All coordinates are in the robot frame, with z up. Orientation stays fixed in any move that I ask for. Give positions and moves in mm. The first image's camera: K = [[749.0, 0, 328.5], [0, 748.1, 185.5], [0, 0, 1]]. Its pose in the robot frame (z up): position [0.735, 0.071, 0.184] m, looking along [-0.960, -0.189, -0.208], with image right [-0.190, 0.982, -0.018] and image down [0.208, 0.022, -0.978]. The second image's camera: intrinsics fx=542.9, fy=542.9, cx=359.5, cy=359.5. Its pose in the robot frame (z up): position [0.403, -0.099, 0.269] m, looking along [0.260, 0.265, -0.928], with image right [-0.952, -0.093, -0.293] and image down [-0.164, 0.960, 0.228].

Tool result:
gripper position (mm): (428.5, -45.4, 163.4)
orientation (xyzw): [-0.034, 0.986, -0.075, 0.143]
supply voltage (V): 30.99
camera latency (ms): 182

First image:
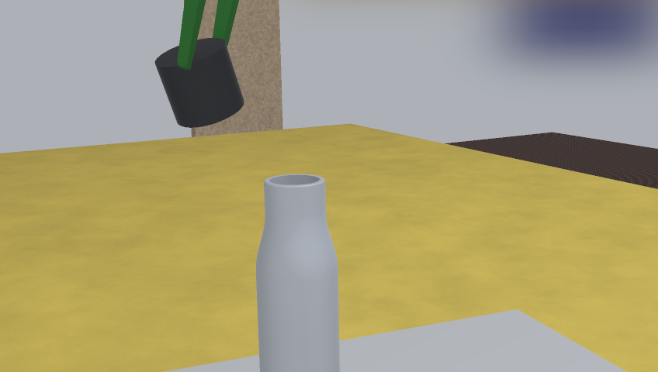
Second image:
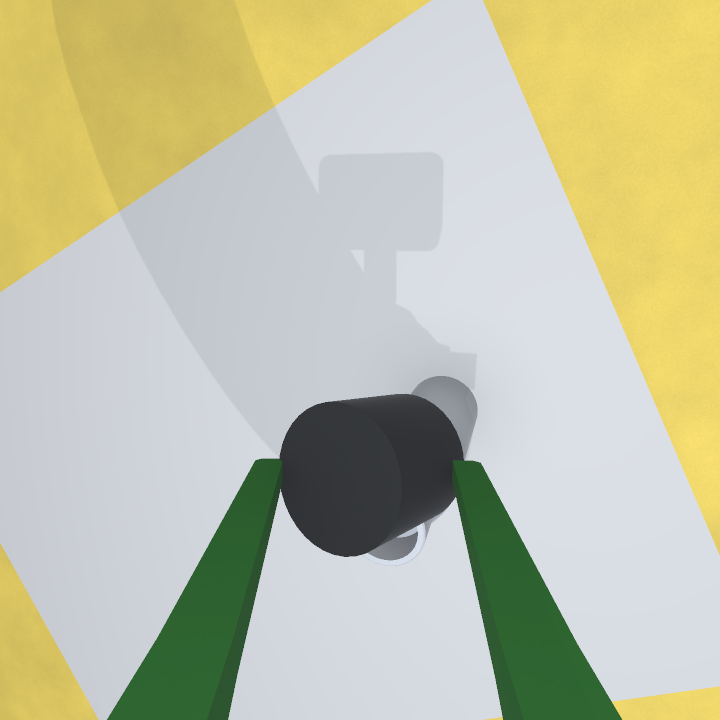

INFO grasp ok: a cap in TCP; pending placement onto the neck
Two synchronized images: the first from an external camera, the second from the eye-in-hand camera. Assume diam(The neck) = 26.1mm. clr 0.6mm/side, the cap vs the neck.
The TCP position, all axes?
(428.5, -45.4, 163.4)
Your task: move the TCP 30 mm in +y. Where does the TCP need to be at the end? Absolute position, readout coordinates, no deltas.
(428.5, -15.4, 163.4)
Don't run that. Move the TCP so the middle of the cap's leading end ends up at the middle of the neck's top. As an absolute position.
(437.0, -6.4, 135.3)
